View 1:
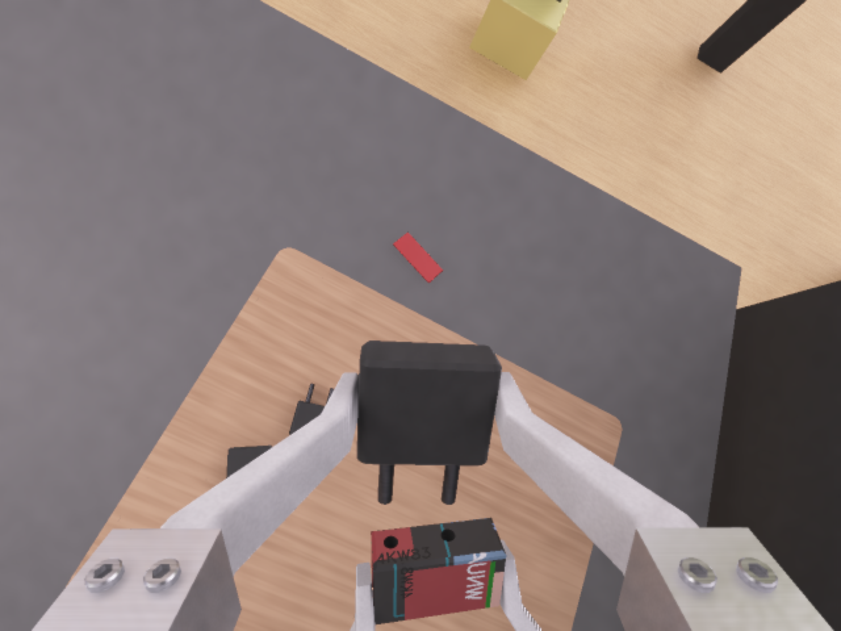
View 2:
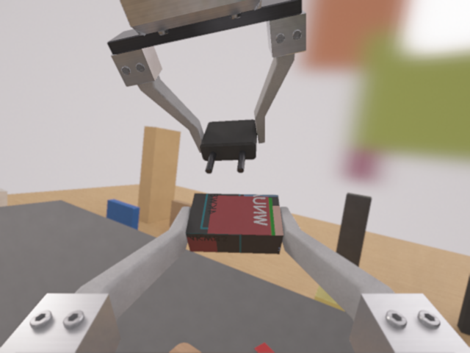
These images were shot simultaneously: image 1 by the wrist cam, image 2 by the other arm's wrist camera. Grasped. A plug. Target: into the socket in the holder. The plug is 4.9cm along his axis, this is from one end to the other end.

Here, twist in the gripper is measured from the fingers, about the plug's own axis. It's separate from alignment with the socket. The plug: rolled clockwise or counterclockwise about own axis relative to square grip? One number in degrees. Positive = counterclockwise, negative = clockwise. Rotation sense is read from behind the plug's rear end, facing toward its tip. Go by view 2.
4.4
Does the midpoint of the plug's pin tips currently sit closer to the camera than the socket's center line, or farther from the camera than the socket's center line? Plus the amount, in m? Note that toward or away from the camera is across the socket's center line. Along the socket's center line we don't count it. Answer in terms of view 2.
Closer, 0.004 m
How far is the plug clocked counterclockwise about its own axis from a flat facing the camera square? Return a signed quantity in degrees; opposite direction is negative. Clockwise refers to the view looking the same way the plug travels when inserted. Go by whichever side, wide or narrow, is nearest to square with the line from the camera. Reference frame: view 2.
-16.3
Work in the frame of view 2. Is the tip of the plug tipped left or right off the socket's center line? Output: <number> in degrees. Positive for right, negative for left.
-2.9
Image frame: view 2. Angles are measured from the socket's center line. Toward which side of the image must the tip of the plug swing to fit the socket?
Right
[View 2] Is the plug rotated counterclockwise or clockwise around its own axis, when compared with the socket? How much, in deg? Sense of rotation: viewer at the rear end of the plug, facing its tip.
Clockwise, 5.6°
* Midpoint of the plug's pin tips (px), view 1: (416, 500)
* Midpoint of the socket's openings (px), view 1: (419, 538)
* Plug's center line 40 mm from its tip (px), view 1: (427, 383)
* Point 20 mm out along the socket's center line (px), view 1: (421, 491)
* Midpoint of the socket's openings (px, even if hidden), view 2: (226, 204)
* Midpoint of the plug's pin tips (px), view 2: (224, 171)
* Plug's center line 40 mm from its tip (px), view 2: (231, 134)
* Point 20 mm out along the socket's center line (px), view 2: (228, 178)
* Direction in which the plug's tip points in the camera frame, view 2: [-0.09, 0.66, -0.74]
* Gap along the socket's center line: 0.021 m
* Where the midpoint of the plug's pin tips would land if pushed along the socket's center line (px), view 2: (221, 198)
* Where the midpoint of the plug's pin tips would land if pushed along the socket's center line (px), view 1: (415, 551)
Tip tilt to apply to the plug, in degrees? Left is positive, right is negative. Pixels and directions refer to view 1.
-2.8°
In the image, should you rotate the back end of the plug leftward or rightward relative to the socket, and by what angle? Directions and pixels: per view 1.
Leftward, 2.8°
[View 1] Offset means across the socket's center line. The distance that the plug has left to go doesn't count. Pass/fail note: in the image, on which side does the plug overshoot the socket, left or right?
Left
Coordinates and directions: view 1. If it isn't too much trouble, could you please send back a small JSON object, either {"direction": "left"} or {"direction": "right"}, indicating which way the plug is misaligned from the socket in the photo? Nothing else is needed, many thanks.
{"direction": "left"}
